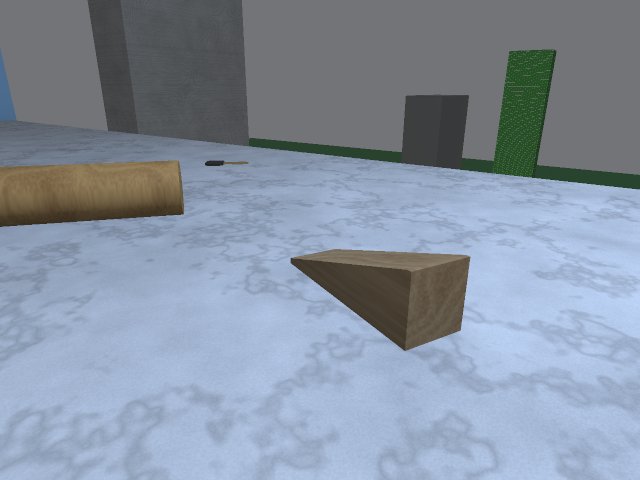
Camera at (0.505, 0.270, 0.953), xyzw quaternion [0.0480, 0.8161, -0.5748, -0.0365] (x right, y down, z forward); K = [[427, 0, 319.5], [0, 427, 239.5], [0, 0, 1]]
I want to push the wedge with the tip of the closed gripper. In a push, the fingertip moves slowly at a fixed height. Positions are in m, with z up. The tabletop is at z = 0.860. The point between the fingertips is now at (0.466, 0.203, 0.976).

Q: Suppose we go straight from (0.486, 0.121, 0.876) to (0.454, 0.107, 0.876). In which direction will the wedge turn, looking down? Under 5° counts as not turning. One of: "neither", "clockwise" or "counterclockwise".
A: counterclockwise

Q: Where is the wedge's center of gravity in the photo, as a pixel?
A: (380, 281)
